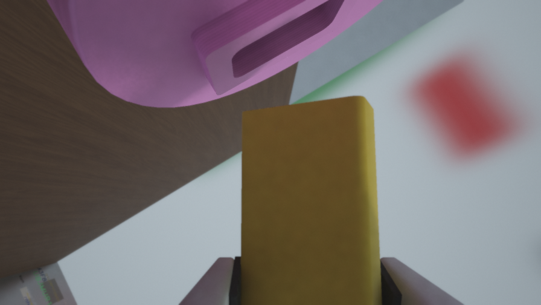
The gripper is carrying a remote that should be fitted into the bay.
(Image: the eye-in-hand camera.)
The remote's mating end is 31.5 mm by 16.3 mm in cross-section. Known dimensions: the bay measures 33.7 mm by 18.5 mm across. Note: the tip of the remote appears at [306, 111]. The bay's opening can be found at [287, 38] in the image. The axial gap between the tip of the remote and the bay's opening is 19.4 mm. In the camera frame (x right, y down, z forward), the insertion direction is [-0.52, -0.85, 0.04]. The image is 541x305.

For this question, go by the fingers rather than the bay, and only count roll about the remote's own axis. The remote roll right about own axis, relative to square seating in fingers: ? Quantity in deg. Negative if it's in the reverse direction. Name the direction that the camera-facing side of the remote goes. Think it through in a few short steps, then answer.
Across its tip, its midline runs from [254, 118] to [369, 103]
Square in the fingers, that would run from [245, 111] to [367, 111]
So it's rolled about 29° left
So: -29
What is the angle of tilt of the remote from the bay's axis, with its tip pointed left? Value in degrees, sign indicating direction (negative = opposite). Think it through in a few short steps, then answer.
Tip at [306, 111]
30 mm back along its center line: [308, 229]
If it were straight, that would be at [368, 211]
The difference has a component of 57.6 px left
At about 3.96 px/mm, that's 57.6 / 3.96 = 14.5 mm
Its back end leans asin(14.5 / 30) = 29° that way, so its tip points right
So: -29
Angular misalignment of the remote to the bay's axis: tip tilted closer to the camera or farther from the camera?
Farther
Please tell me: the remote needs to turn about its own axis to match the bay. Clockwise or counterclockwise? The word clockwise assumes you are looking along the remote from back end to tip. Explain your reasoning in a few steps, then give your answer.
Across its tip, its midline runs from [254, 118] to [369, 103]
Matched to the bay, that would run from [245, 110] to [365, 112]
So it's rolled about 32° counterclockwise
So: Clockwise
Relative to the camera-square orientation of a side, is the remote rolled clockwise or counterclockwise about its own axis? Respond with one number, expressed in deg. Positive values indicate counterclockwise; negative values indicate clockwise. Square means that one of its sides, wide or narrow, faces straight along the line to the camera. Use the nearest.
+21
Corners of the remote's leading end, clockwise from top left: [238, 111], [362, 94], [375, 111], [267, 123]
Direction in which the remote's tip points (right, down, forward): [0.00, -0.99, 0.12]
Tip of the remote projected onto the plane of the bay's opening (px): [267, 48]
